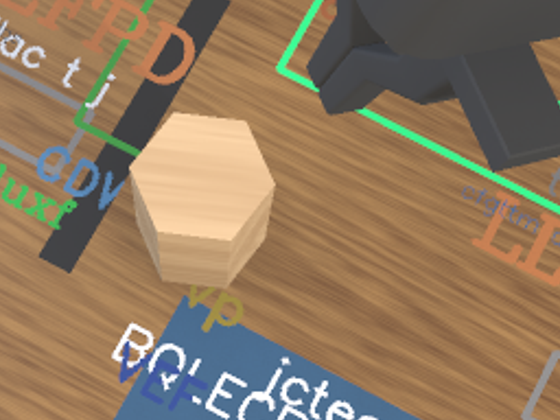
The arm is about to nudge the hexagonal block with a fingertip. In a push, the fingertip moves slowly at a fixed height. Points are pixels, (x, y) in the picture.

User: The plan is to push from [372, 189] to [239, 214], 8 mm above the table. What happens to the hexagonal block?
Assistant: It slides along with almost no turn.

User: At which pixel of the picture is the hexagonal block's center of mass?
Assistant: [201, 205]

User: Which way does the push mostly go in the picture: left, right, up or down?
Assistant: left
